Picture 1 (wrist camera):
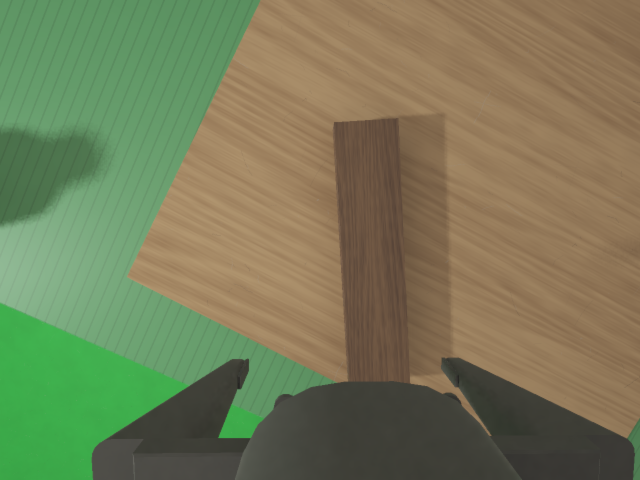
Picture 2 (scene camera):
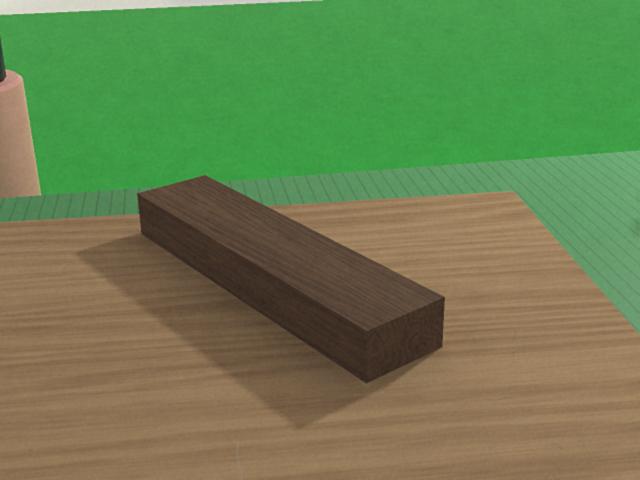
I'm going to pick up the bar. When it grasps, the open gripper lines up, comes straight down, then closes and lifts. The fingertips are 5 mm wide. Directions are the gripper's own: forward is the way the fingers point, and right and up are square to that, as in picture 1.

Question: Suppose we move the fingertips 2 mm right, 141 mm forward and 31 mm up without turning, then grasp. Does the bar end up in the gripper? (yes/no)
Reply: no

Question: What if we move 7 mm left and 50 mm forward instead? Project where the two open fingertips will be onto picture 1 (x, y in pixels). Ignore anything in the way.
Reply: (253, 324) and (395, 323)

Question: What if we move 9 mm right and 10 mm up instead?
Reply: (273, 338) and (466, 336)

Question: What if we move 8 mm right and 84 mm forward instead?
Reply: (287, 306) and (408, 305)
